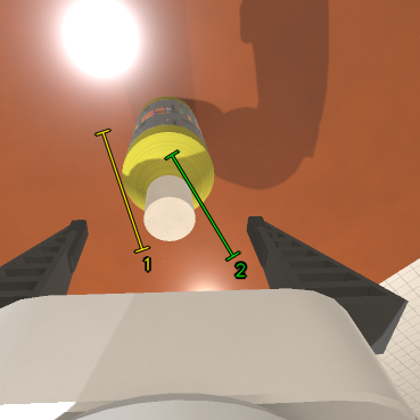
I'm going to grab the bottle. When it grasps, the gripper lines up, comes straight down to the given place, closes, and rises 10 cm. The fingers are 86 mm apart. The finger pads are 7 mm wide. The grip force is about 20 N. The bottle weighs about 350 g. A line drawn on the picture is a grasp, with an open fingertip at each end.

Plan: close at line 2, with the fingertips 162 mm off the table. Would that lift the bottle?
No
